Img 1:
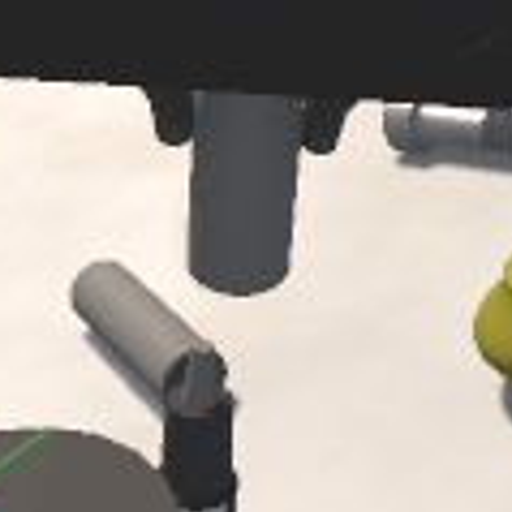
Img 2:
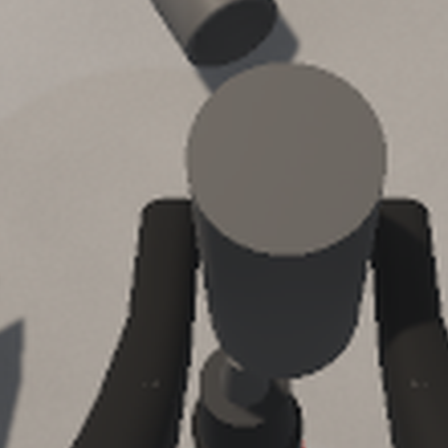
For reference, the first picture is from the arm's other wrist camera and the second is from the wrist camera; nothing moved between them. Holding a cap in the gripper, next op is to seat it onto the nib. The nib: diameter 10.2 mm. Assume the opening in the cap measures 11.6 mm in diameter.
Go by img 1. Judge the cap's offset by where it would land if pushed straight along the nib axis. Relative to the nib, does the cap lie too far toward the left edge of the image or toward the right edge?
It lies too far toward the right edge.
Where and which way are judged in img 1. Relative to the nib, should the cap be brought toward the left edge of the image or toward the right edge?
It should be brought toward the left edge.
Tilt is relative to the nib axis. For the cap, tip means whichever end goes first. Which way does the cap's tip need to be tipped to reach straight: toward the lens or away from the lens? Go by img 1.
Toward the lens, by 8.7°.
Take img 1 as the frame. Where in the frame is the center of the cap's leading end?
(238, 265)
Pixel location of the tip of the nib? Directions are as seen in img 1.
(203, 345)
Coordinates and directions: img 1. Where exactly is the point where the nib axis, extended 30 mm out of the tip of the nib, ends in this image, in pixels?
(214, 142)
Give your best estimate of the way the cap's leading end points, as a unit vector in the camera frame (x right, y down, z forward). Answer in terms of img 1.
[-0.09, 0.87, 0.48]
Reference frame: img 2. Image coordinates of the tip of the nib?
(242, 353)
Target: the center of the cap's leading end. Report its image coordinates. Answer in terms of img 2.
(284, 305)
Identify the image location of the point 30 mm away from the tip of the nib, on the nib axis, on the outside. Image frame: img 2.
(235, 227)
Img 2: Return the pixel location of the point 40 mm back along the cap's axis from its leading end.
(286, 179)
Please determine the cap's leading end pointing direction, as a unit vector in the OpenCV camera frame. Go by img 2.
[0.00, 0.25, 0.97]
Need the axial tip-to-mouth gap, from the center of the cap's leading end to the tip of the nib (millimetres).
12 mm
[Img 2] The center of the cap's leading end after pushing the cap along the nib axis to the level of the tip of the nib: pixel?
(284, 353)
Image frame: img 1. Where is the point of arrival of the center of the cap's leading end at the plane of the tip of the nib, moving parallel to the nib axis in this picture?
(232, 347)
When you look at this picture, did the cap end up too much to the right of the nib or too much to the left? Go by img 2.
right
